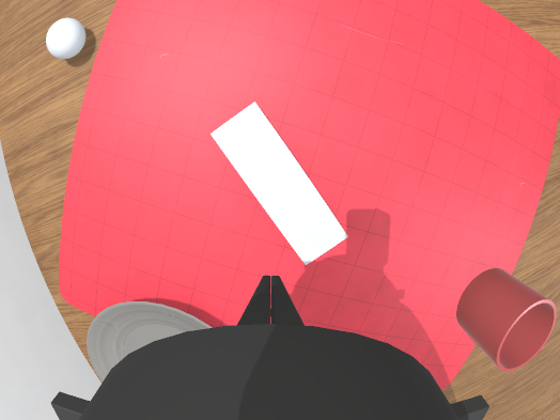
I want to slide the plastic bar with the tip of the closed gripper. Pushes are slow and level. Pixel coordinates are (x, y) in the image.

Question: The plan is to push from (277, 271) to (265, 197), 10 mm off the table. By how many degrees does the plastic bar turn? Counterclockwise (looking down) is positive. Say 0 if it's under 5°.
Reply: 0
